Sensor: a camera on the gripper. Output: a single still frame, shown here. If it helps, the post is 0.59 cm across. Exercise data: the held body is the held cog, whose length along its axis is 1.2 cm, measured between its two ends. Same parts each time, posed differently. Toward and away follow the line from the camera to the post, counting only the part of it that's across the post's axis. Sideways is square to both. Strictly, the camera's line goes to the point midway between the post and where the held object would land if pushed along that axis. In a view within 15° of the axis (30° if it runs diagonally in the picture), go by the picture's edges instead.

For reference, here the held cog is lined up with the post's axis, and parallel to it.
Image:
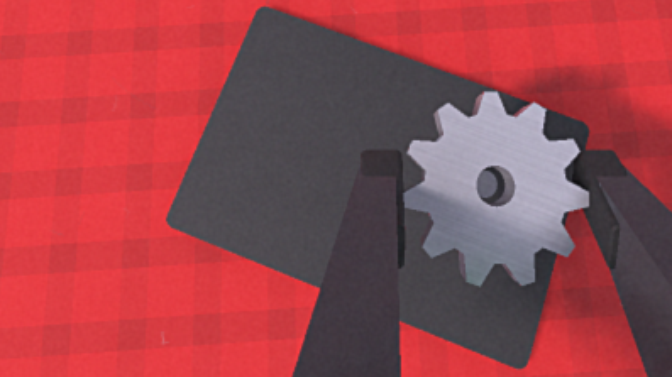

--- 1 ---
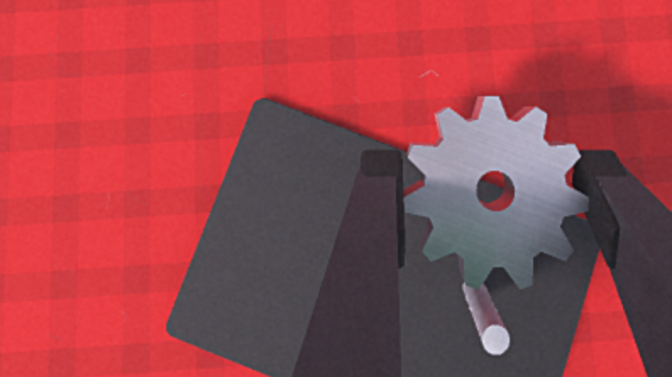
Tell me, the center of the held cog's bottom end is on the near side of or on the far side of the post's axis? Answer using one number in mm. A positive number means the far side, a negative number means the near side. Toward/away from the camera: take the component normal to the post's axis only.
-29.0
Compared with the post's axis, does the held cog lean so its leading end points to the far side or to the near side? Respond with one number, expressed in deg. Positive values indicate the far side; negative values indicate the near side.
2
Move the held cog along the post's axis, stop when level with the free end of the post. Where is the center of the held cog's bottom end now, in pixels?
[485, 181]

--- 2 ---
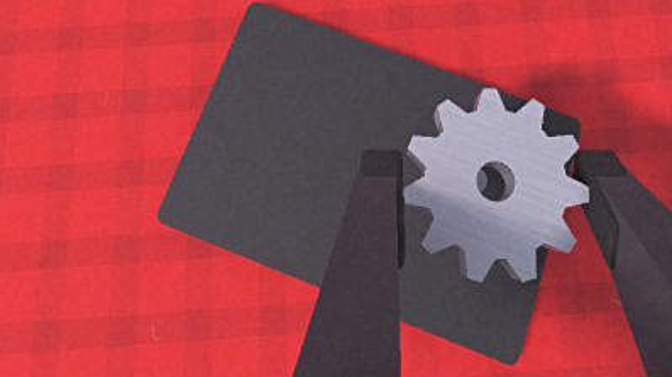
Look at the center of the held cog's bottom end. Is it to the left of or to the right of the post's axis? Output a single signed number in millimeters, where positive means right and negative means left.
2.4
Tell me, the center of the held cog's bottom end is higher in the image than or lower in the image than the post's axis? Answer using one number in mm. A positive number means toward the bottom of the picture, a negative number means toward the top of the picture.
0.9
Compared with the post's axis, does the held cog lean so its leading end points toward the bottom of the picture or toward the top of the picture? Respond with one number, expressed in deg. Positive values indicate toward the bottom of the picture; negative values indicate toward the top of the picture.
5
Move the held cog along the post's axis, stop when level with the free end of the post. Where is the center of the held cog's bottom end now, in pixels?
[484, 184]

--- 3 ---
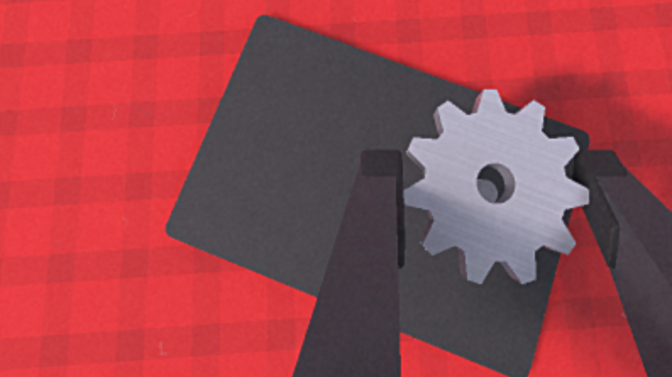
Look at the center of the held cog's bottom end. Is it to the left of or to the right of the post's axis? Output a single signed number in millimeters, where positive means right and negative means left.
0.0
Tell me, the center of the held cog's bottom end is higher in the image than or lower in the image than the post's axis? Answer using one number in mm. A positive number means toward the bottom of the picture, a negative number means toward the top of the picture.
-1.9
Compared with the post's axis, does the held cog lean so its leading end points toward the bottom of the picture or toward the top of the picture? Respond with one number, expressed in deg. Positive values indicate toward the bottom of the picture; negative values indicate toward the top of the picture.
2
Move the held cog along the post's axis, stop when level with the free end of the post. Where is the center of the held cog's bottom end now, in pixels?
[484, 184]

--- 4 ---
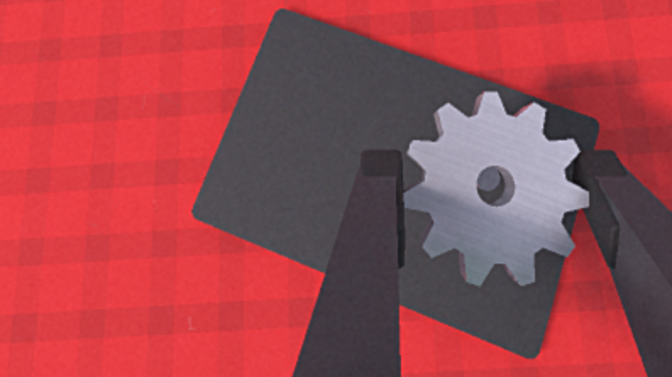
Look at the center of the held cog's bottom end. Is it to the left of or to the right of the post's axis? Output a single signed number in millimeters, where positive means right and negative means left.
-0.8
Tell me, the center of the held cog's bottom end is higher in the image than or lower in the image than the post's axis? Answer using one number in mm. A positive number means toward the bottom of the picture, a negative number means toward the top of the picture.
1.3
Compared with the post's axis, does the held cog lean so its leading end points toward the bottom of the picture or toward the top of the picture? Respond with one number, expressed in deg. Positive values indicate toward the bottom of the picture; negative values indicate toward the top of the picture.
0
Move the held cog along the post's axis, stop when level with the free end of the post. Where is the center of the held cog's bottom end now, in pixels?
[484, 183]

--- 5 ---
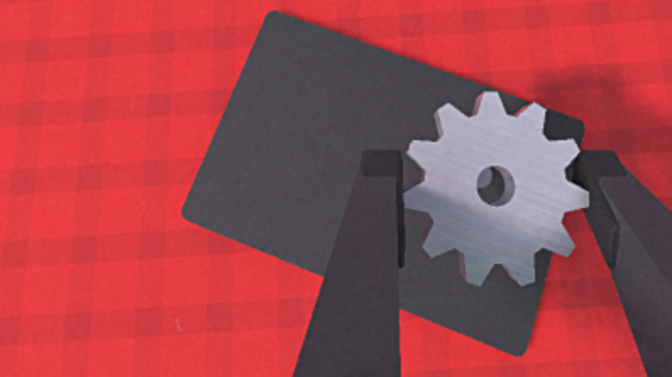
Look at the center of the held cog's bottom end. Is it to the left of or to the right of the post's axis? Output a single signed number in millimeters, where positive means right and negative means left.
0.1
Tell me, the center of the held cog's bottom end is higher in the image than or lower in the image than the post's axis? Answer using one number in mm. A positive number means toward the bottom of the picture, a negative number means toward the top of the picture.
2.2
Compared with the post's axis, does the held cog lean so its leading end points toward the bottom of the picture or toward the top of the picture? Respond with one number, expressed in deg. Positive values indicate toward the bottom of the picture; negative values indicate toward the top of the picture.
-1
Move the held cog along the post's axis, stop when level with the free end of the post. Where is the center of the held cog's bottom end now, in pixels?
[480, 184]

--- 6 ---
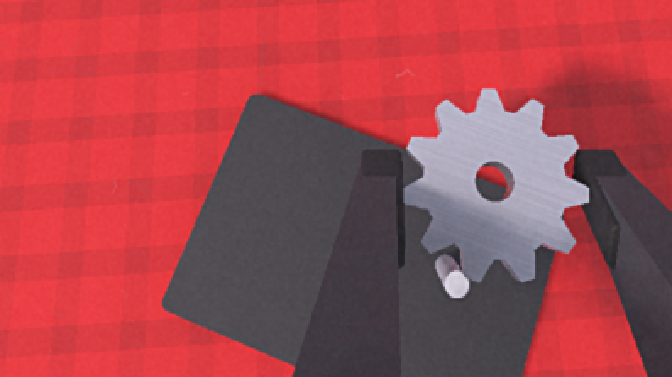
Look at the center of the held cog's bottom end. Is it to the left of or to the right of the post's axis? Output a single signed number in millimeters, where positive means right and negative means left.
5.8
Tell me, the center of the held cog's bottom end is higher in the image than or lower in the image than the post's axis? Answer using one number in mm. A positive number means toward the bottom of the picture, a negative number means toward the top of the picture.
-23.2
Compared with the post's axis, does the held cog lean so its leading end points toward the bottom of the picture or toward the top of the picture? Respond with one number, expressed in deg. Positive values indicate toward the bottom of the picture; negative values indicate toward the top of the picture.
3
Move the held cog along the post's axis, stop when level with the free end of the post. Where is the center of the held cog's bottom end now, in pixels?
[476, 184]

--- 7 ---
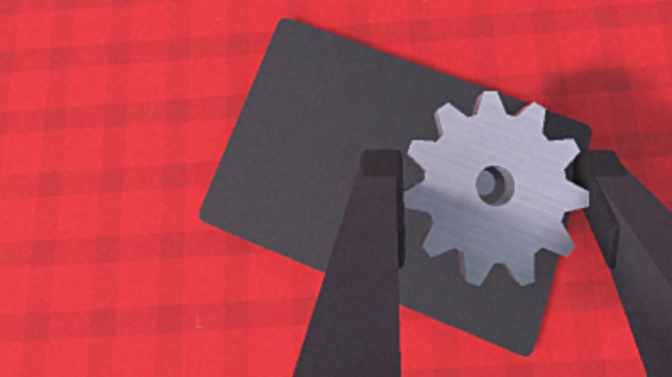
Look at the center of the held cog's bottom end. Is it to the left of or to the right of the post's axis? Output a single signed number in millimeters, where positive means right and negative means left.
-0.2
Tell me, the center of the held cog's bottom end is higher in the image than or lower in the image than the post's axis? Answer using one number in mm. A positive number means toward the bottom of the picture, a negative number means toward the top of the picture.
0.0
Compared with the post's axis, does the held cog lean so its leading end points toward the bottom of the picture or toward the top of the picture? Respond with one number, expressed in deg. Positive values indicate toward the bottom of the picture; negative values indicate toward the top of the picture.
0
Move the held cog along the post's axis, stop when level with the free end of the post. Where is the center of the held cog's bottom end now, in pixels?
[481, 182]
